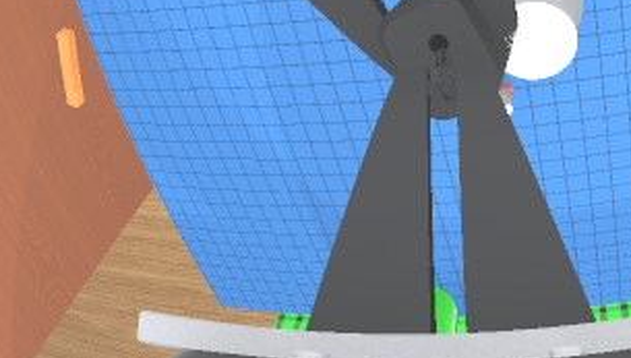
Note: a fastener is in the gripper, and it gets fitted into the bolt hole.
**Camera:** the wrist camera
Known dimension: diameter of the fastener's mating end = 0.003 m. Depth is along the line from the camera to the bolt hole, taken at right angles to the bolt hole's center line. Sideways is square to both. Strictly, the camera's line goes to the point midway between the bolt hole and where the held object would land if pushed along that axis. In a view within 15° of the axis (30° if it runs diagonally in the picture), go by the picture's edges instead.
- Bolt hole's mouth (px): (438, 43)
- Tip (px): (443, 53)
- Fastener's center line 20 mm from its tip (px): (442, 91)
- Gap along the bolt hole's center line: 0.4 mm
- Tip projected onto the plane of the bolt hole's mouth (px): (443, 53)
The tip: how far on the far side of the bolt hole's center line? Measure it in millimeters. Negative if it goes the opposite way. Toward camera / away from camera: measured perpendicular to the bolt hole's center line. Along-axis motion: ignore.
1.3
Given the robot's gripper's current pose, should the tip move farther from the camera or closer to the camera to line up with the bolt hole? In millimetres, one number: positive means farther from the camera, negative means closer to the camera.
-1.3
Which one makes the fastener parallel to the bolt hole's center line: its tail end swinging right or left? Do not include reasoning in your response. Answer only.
Left
